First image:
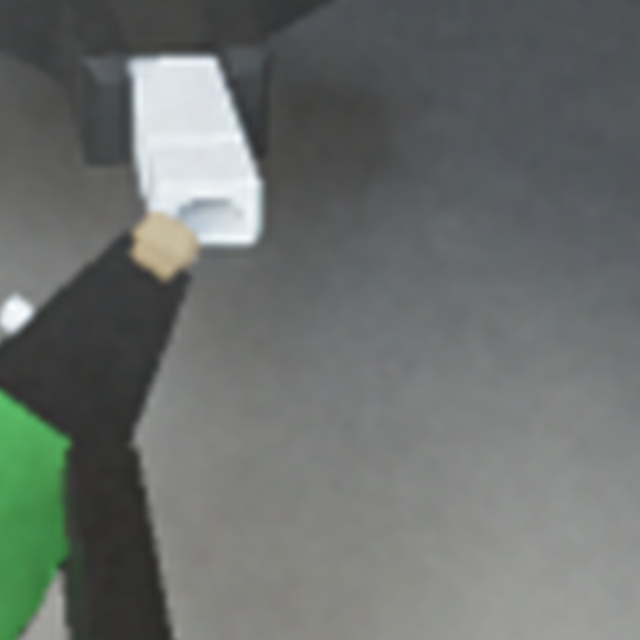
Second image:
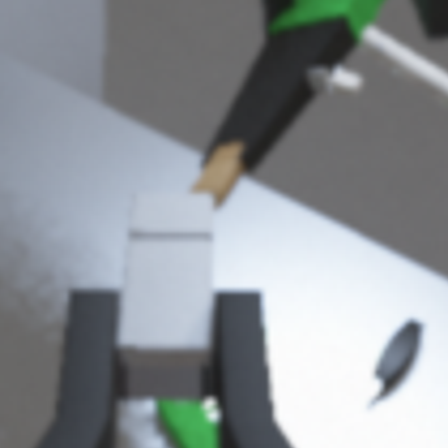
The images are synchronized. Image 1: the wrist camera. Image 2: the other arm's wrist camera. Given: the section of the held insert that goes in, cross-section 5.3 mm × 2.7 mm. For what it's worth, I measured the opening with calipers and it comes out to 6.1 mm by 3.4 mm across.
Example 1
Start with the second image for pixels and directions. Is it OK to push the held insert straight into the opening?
Not yet. Tilt the held insert's tail end 24° to the left and 8° away from the viewer, pivoting on its tip. Roll it 27° anticlockwise, as seen from its tail end. Move the held insert 3.4 mm to the left. Then guide it straight in.
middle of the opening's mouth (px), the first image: (208, 215)
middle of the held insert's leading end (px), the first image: (173, 231)
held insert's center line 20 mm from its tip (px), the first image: (102, 337)
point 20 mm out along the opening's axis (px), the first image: (247, 351)
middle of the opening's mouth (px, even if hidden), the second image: (173, 216)
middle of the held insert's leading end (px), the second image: (203, 202)
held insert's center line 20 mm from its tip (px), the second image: (268, 104)
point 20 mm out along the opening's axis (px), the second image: (178, 122)
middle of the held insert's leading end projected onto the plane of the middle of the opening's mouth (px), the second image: (203, 215)
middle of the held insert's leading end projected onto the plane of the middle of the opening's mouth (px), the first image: (169, 215)
